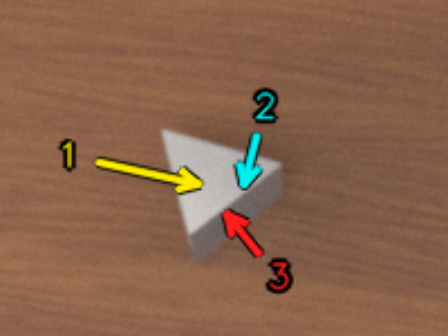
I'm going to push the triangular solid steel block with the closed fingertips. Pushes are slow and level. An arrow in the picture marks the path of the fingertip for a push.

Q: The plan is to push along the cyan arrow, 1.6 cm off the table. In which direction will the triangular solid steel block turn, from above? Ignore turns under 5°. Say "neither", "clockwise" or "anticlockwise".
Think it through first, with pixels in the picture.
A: The push goes from (256, 136) to (244, 184).
In the picture, it goes mostly down.
The center of mass is at (213, 190).
The push's line passes right of the center of mass.
Pushing down, right of the center of mass, turns it clockwise.
Answer: clockwise
